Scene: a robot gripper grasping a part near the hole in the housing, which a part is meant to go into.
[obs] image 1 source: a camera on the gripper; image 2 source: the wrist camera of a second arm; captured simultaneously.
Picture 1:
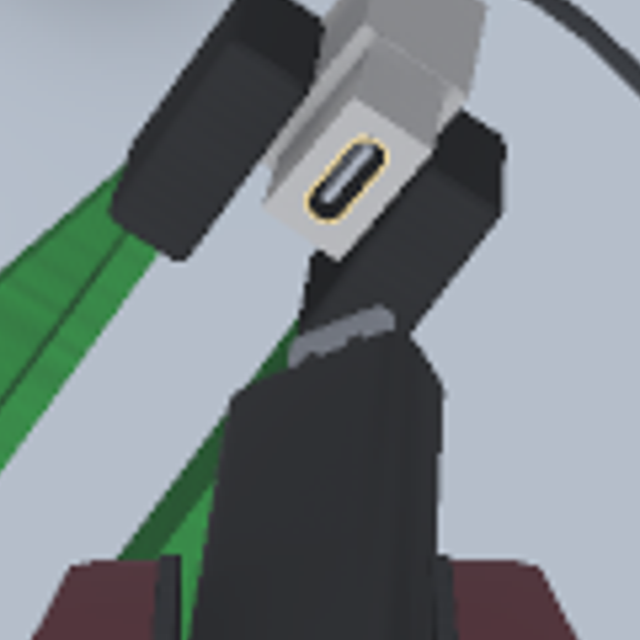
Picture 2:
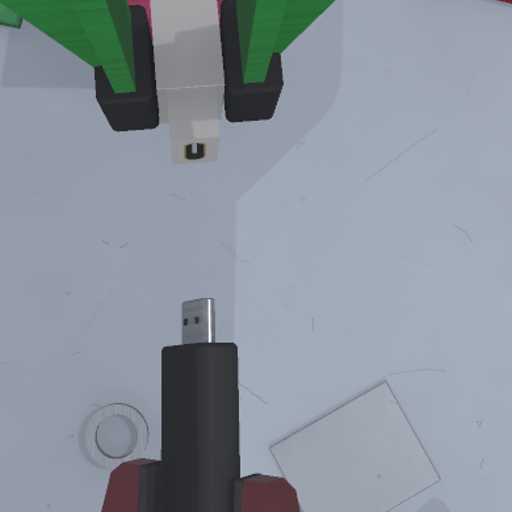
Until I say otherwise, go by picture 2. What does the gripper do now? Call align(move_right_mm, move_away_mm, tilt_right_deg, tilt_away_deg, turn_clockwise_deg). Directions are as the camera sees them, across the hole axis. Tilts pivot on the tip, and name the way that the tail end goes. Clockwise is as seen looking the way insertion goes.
align(1.5, -3.8, 4, -2, -28)

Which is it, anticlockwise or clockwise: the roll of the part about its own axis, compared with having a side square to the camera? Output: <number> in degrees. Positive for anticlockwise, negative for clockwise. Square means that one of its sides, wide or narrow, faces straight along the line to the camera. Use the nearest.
-28.3
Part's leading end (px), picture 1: (343,333)
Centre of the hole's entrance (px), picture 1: (346,180)
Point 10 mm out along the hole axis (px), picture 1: (327,250)
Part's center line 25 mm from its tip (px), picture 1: (315,576)
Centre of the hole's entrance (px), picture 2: (194,151)
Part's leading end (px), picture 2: (198,300)
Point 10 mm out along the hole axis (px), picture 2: (199,210)
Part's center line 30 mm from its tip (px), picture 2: (199,500)
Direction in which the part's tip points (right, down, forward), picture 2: [-0.02, -0.97, 0.25]
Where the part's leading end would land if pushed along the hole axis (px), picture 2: (186,158)
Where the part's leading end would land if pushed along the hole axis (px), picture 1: (386,158)
